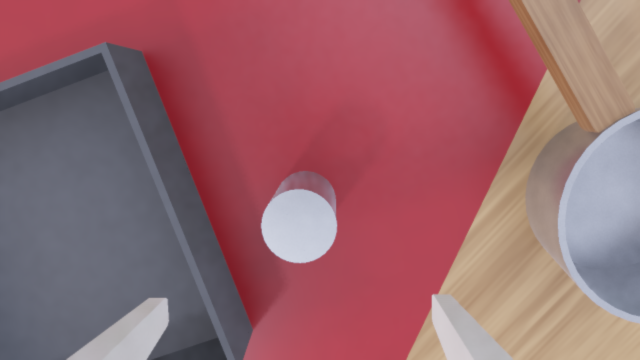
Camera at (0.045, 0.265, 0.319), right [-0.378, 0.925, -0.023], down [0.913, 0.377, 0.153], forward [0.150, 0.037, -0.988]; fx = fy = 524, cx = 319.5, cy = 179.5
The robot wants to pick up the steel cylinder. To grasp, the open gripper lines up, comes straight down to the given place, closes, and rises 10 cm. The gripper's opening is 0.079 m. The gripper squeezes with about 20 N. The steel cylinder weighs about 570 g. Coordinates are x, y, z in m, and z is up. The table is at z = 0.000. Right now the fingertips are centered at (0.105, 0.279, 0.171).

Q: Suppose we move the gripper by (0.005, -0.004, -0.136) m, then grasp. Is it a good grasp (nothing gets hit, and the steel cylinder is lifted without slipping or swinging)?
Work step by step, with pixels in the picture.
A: Open fingertips: (233, 219) and (375, 216)
Their height above the table: 0.035 m
Way in: clear.
The fingers overlap it by 0.031 m from their tips.
Width at the pads: 0.037 m
Once gripped, the pads press on it head-on.
Weight: about 570 g
Center of mass: (302, 212), 0.003 m horizontally from the middle of where it's gripped
The pads can hold that.
Answer: Yes

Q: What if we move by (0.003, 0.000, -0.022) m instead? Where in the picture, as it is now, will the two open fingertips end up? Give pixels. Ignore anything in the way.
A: (185, 292) and (416, 289)

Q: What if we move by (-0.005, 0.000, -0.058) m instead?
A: (216, 241) and (410, 238)

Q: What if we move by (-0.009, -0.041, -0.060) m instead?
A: (126, 196) and (320, 192)

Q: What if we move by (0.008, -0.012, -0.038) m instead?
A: (163, 276) and (374, 273)
